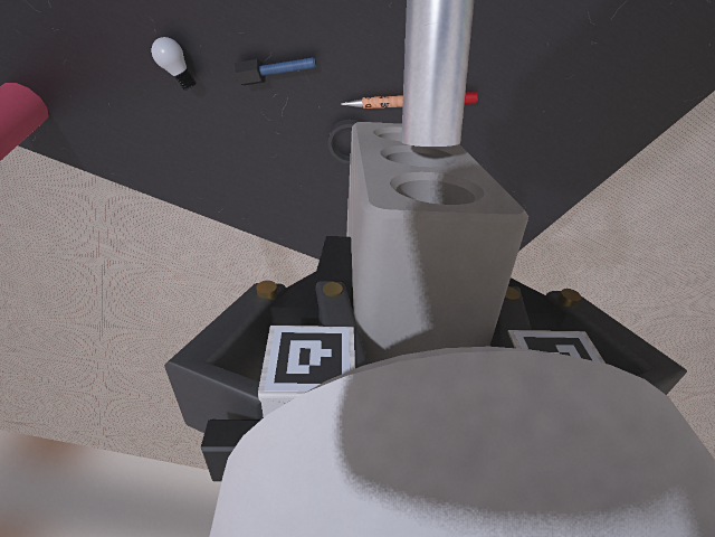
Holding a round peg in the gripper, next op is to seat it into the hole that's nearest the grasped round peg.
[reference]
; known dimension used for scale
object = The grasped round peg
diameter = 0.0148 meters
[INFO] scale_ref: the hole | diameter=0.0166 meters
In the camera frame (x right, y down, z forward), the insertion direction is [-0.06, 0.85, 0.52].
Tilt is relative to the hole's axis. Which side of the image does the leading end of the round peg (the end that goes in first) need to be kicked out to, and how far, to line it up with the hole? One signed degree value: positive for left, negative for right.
5°
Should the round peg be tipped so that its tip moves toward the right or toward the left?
Its tip should move toward the left.
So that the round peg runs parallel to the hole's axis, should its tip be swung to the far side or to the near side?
far side
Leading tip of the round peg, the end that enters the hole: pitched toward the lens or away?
Toward the lens
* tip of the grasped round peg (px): (430, 142)
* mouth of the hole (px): (417, 155)
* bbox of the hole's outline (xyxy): [385, 146, 449, 165]
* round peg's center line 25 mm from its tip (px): (438, 28)
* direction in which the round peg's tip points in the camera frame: [0.01, 0.90, 0.43]
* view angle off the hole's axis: 75°
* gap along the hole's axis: 4 mm
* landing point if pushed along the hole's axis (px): (428, 156)
